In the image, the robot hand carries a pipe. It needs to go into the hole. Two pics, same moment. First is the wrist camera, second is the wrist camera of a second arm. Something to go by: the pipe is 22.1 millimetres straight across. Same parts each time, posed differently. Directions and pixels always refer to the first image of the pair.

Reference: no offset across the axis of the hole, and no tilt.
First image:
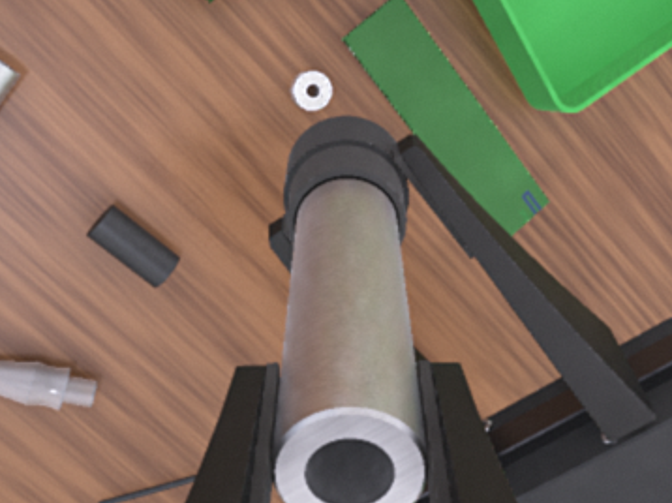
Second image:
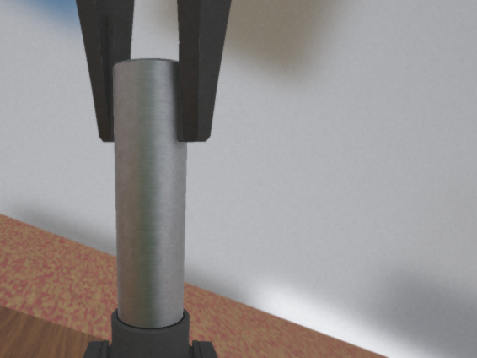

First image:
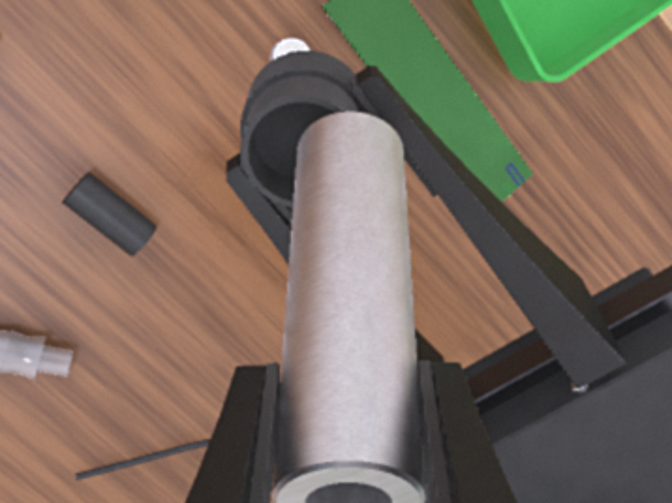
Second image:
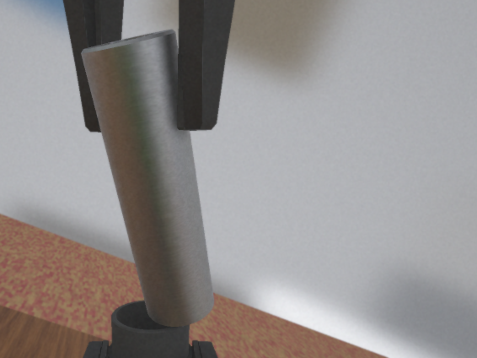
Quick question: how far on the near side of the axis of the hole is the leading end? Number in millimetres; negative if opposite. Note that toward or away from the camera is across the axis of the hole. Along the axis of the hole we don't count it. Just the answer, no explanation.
3
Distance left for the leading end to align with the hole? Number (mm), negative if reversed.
10
